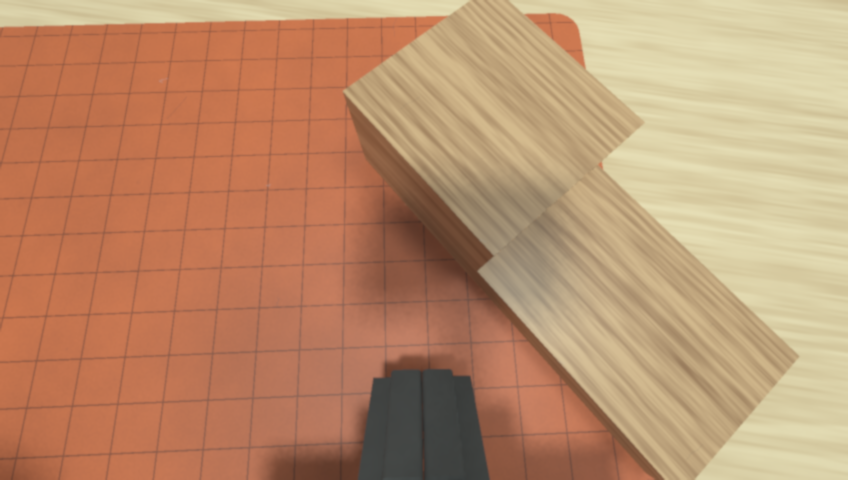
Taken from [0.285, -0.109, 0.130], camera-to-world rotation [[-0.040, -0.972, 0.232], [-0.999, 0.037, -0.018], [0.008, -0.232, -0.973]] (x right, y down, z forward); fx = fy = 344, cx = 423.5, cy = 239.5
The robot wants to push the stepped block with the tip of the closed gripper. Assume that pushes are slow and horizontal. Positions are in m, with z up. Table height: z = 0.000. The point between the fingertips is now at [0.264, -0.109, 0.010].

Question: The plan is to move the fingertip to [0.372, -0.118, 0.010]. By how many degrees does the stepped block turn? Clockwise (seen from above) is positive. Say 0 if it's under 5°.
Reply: 29

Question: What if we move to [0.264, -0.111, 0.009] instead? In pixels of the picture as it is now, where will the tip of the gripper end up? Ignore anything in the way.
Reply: [429, 389]
